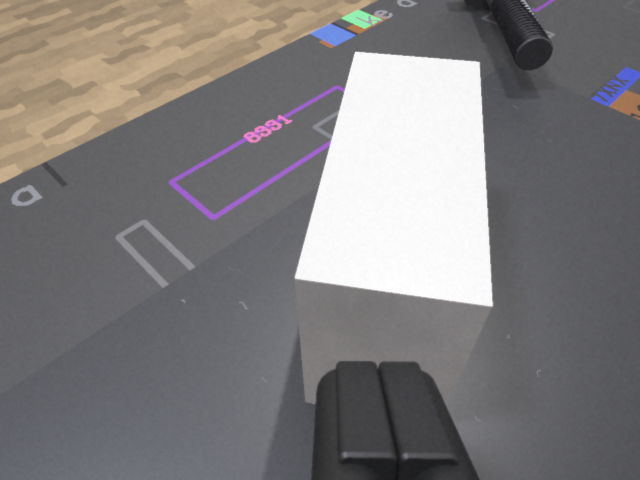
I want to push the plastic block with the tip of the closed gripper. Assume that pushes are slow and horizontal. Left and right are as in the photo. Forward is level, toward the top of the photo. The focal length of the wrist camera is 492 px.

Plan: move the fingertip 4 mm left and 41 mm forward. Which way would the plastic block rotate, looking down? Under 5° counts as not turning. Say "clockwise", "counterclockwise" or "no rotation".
clockwise
